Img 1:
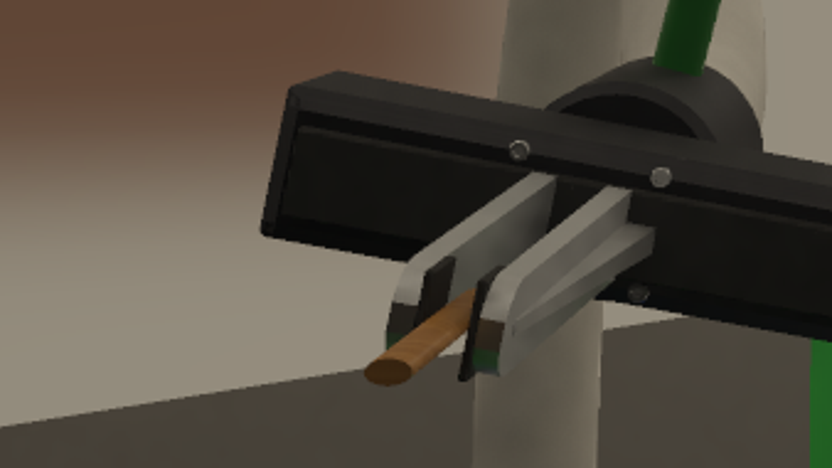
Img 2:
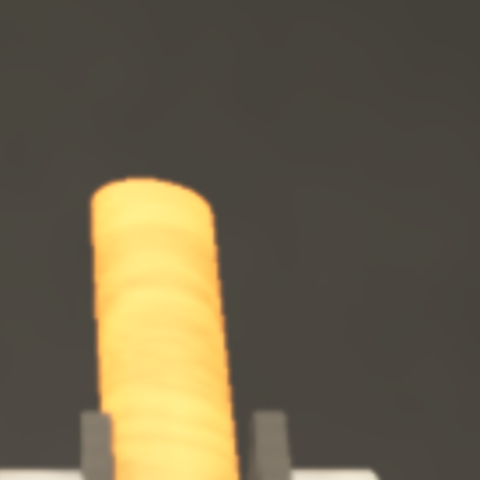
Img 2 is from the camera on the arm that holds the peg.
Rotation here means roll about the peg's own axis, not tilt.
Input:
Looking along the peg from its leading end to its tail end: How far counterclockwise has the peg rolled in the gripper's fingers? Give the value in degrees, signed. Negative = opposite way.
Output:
11
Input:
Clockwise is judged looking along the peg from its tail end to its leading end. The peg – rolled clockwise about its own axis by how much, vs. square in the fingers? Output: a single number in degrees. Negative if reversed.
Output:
11
